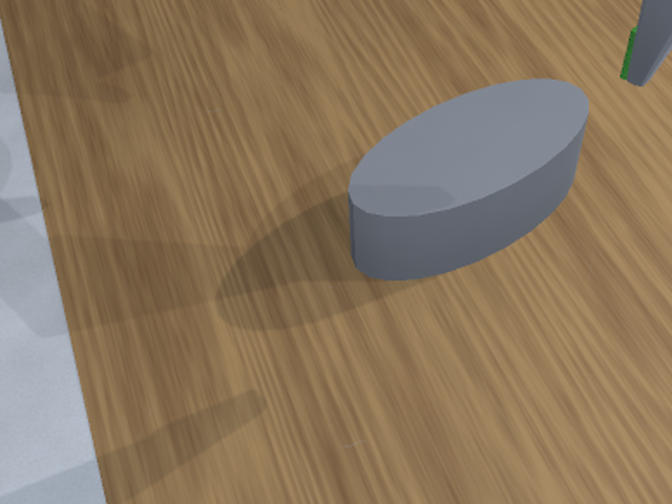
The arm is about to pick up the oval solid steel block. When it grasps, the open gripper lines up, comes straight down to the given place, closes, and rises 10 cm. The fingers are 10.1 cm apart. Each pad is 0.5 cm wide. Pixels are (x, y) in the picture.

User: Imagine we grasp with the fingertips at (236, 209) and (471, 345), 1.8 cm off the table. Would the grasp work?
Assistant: No
